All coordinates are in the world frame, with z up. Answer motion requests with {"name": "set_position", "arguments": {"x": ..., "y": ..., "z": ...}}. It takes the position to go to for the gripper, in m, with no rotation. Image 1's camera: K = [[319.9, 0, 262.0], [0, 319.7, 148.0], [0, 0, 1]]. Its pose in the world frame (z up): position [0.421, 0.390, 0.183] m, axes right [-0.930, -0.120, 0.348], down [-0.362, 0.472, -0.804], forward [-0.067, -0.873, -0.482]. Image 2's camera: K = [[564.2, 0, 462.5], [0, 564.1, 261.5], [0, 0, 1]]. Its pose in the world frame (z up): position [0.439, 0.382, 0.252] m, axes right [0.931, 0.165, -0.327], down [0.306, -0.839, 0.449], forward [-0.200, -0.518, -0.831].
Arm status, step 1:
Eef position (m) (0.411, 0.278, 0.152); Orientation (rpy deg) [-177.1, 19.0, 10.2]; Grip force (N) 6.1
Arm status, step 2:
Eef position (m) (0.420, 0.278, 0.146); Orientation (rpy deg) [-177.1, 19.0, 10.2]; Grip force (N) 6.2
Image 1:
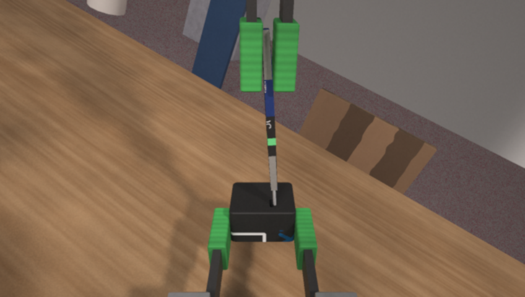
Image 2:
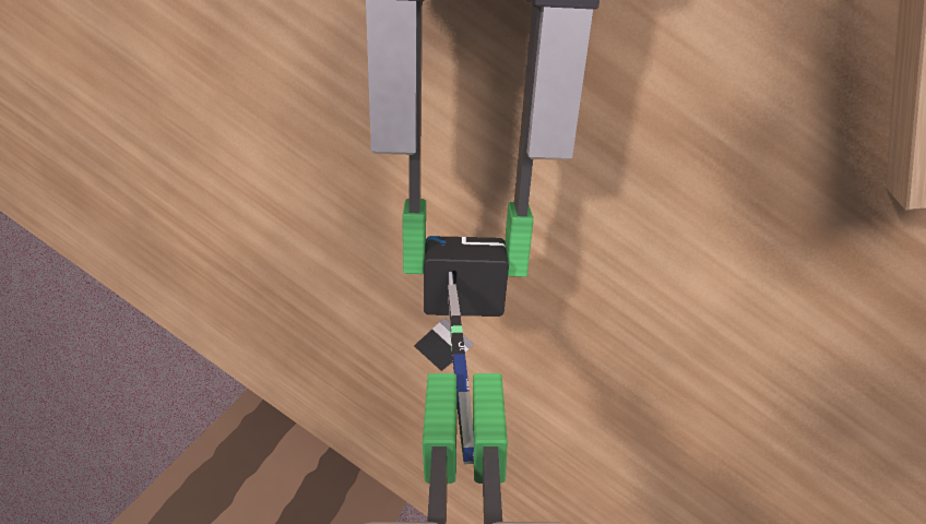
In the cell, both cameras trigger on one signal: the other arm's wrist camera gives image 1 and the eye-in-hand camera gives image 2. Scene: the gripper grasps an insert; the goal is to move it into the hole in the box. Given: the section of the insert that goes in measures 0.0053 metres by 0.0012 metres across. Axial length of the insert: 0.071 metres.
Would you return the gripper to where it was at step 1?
{"name": "set_position", "arguments": {"x": 0.411, "y": 0.278, "z": 0.152}}
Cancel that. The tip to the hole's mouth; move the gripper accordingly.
{"name": "set_position", "arguments": {"x": 0.421, "y": 0.278, "z": 0.145}}
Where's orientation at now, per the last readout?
[-177.1, 19.0, 10.2]
